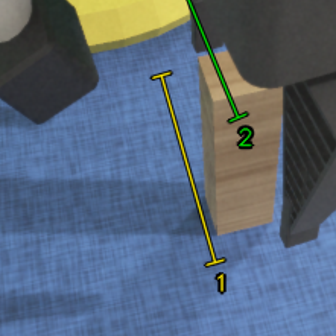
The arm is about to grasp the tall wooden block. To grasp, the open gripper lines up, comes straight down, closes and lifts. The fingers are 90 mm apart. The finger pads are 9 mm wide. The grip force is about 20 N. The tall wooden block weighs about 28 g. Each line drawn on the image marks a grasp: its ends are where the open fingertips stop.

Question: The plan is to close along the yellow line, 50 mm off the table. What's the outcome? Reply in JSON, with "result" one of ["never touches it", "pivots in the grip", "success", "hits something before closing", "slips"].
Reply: {"result": "never touches it"}
